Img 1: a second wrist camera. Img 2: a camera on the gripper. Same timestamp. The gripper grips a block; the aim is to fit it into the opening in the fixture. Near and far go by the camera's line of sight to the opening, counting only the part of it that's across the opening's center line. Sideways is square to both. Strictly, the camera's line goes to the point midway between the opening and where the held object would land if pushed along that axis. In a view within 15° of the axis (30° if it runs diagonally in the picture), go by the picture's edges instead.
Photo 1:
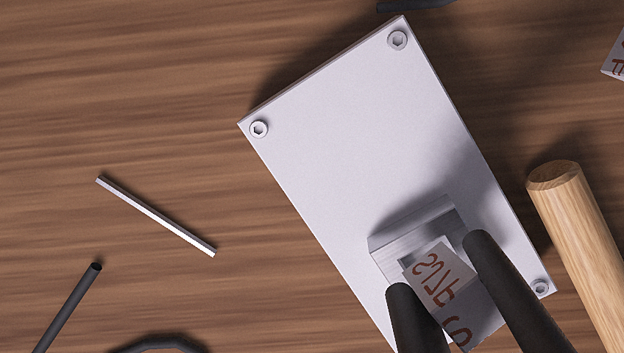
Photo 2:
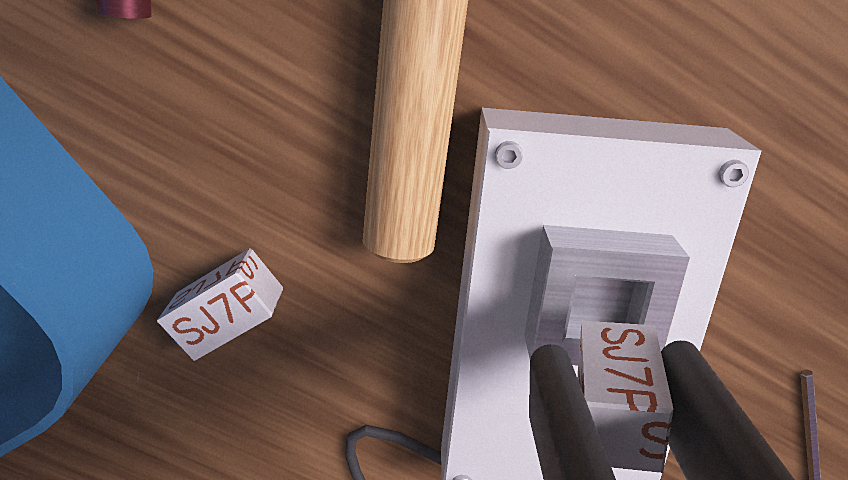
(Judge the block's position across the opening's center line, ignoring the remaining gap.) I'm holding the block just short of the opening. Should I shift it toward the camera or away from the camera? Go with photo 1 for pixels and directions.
I should shift it away from the camera.
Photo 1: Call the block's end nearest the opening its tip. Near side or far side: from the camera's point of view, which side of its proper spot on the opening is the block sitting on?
Near side
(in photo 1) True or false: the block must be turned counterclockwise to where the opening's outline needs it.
False
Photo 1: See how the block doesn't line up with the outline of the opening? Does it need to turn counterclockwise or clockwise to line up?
clockwise
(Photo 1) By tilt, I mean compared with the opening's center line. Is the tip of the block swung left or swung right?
It's swung left.
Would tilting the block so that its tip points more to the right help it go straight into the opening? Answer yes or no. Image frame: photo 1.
yes
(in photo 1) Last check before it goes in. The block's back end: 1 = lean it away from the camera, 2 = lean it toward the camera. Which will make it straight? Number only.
1
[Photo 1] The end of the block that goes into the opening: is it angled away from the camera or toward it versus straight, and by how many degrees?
Away from the camera, 4.0°
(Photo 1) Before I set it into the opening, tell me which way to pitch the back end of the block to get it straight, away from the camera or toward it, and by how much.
Away from the camera by 4.0°
